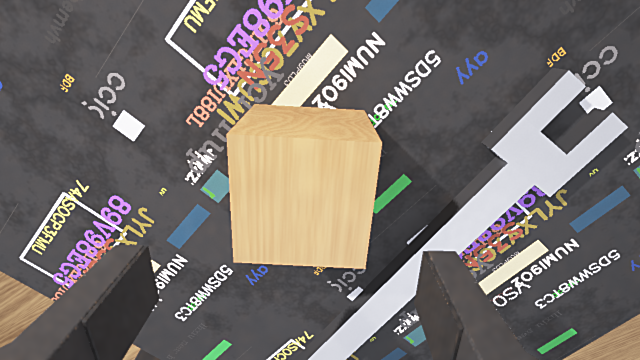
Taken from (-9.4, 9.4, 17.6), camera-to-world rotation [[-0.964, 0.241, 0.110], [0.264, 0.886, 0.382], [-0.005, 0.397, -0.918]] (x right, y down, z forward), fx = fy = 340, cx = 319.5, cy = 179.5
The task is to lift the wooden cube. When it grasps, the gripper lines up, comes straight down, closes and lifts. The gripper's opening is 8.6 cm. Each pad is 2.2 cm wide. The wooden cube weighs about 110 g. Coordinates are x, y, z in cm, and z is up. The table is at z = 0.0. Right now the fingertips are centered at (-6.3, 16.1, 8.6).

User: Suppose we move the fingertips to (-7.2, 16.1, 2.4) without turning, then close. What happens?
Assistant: It's held firmly, and lifts cleanly.
